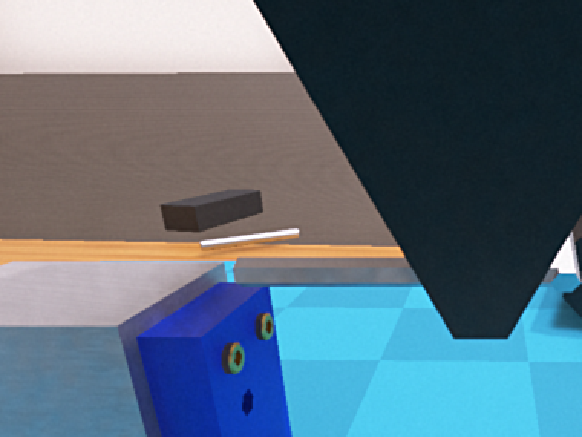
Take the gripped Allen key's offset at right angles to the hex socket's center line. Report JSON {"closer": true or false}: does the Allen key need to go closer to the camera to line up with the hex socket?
{"closer": false}
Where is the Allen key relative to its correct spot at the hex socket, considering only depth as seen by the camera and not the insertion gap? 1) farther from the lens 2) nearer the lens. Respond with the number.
2
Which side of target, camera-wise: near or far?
Near.
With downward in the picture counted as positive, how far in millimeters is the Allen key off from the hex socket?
-16.8 mm
